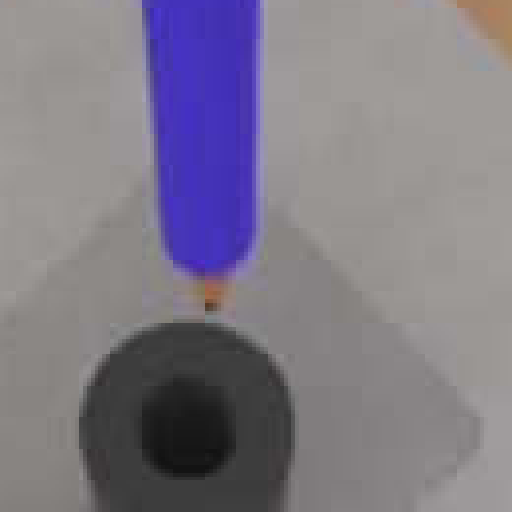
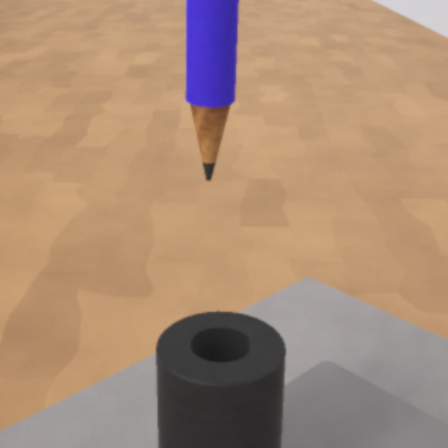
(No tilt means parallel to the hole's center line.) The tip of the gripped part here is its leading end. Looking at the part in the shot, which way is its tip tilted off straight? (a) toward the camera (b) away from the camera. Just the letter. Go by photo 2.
b

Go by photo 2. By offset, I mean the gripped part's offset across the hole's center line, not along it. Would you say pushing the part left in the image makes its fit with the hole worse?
Yes

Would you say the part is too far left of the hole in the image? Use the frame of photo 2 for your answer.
Yes
